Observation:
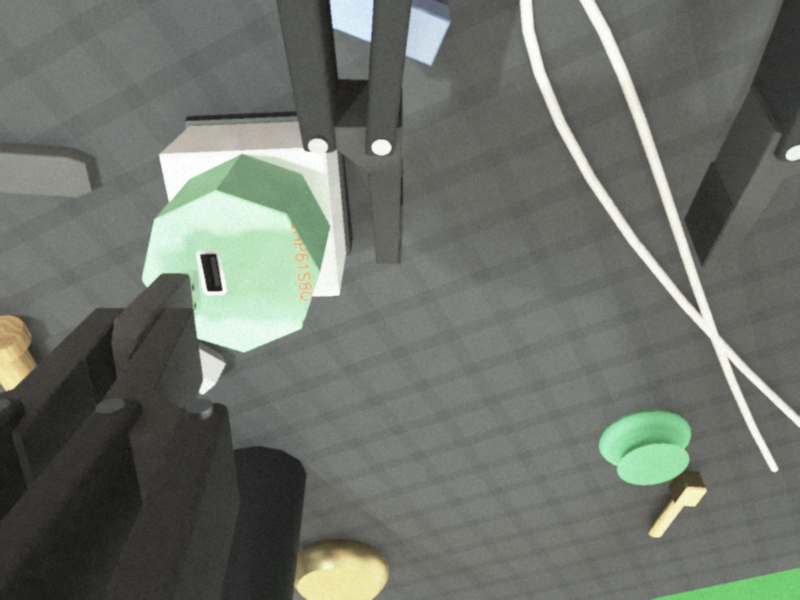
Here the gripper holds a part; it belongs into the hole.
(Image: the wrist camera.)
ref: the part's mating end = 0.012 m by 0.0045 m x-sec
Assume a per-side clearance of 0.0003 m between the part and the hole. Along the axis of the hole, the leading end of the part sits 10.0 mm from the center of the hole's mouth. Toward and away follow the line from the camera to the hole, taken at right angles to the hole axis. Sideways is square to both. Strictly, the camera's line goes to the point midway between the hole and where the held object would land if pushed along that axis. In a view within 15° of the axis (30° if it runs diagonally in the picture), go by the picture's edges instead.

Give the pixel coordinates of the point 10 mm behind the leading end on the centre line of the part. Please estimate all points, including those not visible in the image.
(181, 302)

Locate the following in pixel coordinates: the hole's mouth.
(211, 272)

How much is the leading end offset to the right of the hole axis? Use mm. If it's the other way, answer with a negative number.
-3

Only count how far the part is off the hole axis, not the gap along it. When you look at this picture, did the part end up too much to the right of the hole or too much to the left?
left

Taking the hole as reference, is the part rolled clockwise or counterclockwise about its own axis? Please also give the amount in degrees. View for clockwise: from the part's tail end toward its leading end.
2° clockwise

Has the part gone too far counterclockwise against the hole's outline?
No

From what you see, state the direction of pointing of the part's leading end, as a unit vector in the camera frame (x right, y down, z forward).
[0.01, -0.36, 0.93]

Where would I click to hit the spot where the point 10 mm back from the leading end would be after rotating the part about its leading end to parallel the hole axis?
(182, 306)

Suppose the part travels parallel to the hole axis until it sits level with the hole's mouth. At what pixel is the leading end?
(201, 273)

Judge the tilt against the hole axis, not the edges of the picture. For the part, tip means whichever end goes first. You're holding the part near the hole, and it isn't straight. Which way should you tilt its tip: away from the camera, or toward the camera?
toward

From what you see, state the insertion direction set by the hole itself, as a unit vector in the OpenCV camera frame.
[0.00, -0.47, 0.88]

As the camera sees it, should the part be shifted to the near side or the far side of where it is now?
the near side

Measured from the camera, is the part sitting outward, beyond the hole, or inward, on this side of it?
Outward

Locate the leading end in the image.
(192, 289)
